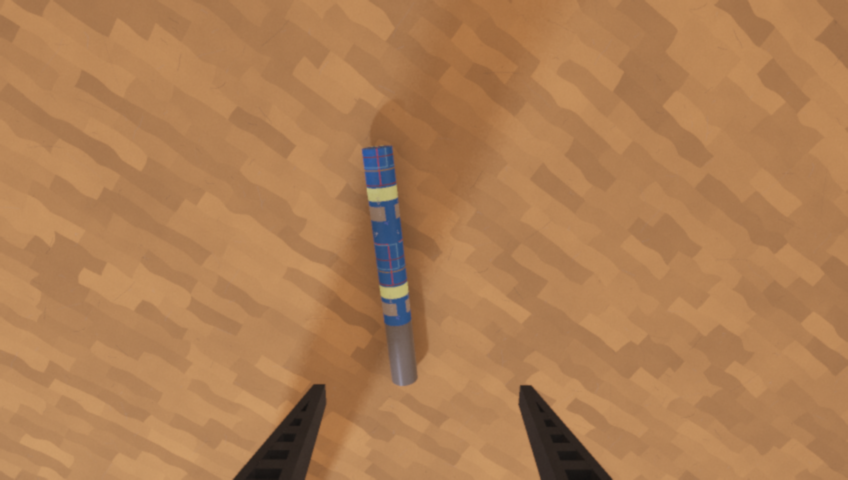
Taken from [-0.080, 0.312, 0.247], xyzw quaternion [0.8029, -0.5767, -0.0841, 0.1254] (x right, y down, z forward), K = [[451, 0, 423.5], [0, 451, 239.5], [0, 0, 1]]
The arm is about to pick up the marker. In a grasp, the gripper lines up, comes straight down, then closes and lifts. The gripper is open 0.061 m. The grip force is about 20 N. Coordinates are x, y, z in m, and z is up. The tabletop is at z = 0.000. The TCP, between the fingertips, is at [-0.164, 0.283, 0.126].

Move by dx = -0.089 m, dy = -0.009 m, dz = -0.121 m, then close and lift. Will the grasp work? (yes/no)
no

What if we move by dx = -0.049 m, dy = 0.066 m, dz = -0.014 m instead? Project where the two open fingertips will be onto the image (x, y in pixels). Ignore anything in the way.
[121, 430] and [291, 431]

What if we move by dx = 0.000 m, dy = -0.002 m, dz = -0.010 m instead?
[337, 377] and [518, 378]

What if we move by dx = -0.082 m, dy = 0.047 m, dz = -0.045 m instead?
[197, 451] and [333, 452]

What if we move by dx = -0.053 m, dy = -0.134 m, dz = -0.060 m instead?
[578, 476] and [698, 476]
